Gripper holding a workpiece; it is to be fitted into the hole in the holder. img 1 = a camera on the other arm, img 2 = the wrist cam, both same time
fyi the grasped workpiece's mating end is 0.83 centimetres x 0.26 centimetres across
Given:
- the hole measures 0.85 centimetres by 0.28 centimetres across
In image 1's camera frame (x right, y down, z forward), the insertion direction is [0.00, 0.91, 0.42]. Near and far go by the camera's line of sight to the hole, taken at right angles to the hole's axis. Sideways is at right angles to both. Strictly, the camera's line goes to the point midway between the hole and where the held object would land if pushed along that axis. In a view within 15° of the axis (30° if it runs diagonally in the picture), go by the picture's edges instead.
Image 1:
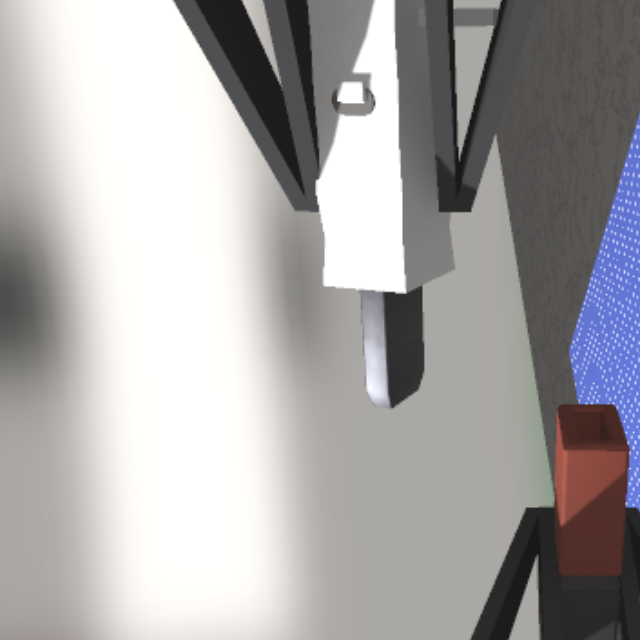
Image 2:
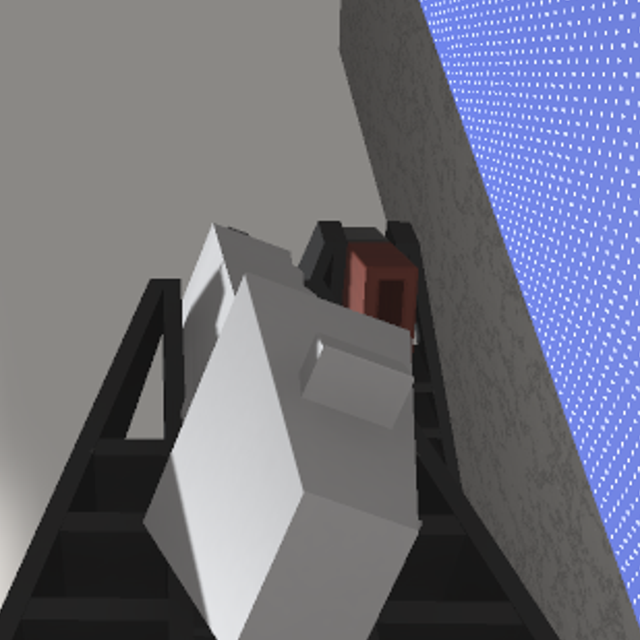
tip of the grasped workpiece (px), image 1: (397, 397)
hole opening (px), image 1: (591, 423)
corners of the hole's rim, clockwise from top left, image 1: (573, 408), (602, 408), (611, 440), (580, 440)
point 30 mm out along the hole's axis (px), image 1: (608, 75)
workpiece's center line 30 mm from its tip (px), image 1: (382, 72)
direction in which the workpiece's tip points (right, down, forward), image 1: [0.00, 0.91, 0.42]
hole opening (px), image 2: (389, 317)
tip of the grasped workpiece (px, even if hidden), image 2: (223, 260)
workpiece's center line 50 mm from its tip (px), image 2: (274, 434)
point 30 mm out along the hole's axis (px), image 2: (466, 415)
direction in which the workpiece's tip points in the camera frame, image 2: [0.02, -0.25, 0.97]
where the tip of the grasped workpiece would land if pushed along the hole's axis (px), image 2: (223, 259)
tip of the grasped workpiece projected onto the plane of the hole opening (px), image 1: (397, 399)

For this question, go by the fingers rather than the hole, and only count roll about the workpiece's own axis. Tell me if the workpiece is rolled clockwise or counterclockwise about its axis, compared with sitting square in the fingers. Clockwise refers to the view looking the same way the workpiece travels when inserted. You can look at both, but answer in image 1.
clockwise

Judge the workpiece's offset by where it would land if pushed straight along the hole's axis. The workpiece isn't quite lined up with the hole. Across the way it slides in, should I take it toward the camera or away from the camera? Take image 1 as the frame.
toward

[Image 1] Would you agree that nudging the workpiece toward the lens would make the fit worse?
No

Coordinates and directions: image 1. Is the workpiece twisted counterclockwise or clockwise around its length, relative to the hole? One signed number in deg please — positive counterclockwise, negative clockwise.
-20

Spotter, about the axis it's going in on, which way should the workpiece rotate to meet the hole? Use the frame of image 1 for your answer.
Counterclockwise

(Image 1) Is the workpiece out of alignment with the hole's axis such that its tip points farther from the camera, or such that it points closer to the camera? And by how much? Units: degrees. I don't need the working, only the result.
0°

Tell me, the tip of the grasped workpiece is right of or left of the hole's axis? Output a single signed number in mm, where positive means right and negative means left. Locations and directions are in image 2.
-13.2
